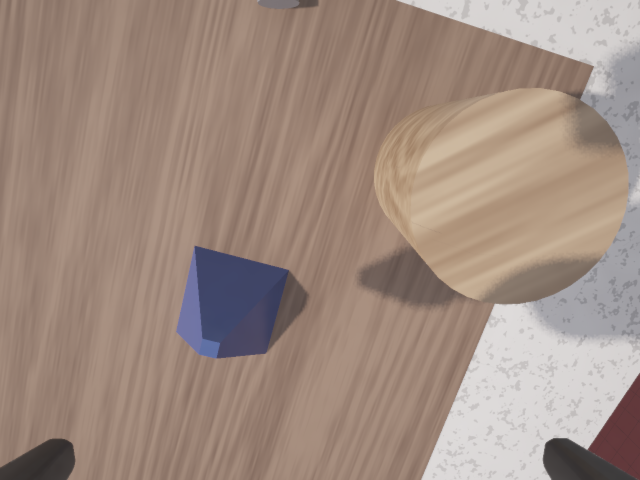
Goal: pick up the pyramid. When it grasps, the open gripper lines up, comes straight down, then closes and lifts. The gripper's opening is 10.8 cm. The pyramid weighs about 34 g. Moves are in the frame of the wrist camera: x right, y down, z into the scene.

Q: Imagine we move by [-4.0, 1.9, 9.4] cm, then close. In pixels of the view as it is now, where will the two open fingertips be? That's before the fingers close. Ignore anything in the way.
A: [103, 394] and [347, 394]

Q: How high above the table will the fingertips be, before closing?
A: 2.6 cm

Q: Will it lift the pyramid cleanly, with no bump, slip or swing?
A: No.

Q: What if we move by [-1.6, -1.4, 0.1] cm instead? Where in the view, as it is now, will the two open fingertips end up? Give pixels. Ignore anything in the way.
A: [8, 389] and [472, 389]

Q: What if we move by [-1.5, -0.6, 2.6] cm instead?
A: [73, 387] and [447, 387]

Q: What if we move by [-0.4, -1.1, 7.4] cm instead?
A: [168, 334] and [439, 335]

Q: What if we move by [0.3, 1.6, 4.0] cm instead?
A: [154, 444] and [490, 443]

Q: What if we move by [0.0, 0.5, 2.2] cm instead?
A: [118, 433] and [504, 433]

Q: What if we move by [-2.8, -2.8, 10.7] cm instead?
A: [141, 284] and [369, 285]
